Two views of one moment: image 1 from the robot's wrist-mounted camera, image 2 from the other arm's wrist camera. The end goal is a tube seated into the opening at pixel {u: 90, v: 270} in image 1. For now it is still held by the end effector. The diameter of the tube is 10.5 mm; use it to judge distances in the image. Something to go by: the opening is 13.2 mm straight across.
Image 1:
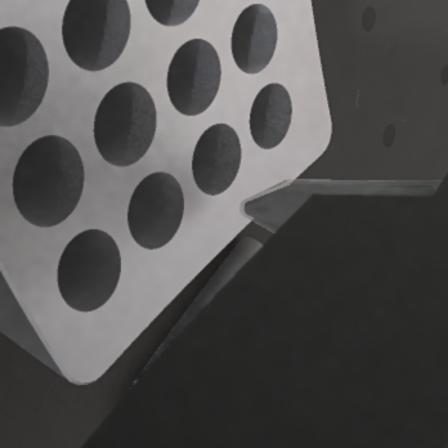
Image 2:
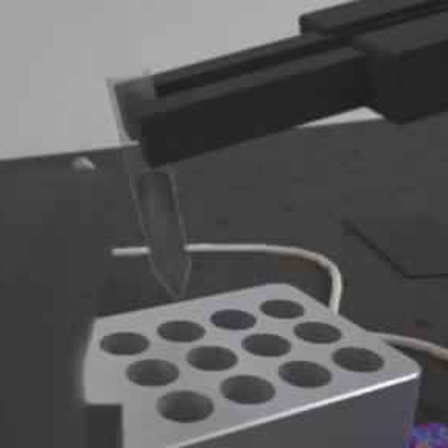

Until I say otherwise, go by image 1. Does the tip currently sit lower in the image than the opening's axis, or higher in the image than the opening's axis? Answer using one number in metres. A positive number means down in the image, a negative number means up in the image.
-0.0189

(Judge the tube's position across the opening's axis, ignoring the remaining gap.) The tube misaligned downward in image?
No

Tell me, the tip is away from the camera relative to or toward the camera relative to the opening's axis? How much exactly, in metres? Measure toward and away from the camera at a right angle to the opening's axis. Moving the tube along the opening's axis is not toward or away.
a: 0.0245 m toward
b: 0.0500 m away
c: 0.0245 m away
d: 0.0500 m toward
c

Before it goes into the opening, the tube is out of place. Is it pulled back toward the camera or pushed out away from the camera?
Pushed out

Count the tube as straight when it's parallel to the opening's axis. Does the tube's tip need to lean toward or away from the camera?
It needs to lean away from the camera.

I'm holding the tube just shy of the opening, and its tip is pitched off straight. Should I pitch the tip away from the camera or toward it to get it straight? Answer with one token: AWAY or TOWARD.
AWAY

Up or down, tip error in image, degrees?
Down 13°

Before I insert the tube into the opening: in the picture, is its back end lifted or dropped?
Lifted
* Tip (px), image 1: [243, 208]
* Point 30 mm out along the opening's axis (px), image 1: [219, 331]
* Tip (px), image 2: [178, 296]
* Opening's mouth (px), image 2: [282, 308]
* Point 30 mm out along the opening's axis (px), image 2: [290, 209]
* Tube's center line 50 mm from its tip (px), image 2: [139, 126]
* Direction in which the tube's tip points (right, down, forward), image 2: [0.19, 0.85, 0.50]
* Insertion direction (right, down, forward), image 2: [-0.02, 0.93, 0.37]
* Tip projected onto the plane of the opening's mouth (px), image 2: [178, 318]
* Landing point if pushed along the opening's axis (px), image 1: [217, 200]

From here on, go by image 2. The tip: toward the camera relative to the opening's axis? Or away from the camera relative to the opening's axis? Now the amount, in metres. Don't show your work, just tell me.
Toward, 0.0103 m

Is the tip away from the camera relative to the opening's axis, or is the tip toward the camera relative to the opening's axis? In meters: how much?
Toward, 0.0103 m
